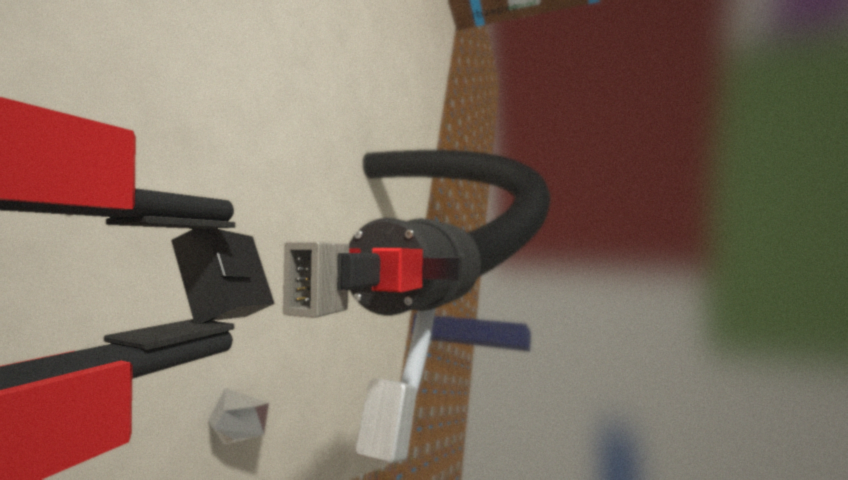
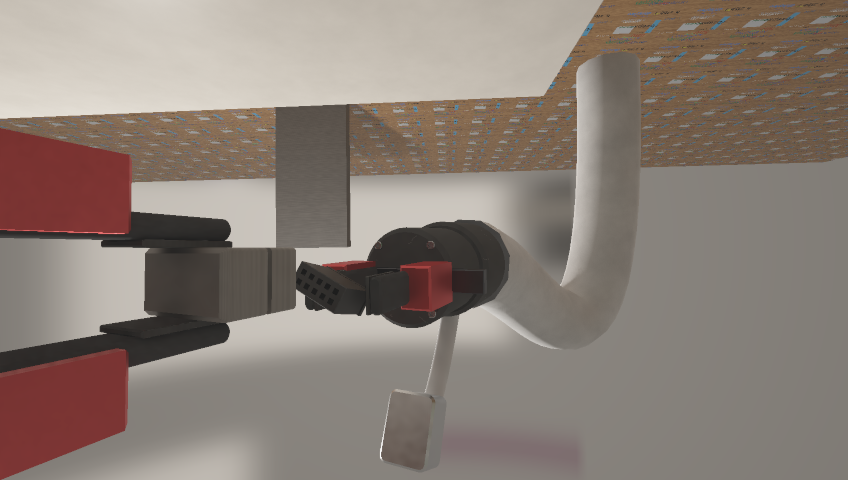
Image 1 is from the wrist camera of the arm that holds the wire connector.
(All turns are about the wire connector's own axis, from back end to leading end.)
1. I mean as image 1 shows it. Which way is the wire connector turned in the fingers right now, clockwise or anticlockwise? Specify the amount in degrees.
24.3° anticlockwise
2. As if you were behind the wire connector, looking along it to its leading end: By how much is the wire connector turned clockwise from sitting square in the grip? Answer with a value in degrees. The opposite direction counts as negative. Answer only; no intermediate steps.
-24.3
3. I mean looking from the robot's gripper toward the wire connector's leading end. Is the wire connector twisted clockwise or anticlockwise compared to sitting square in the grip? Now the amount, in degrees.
24.3° anticlockwise
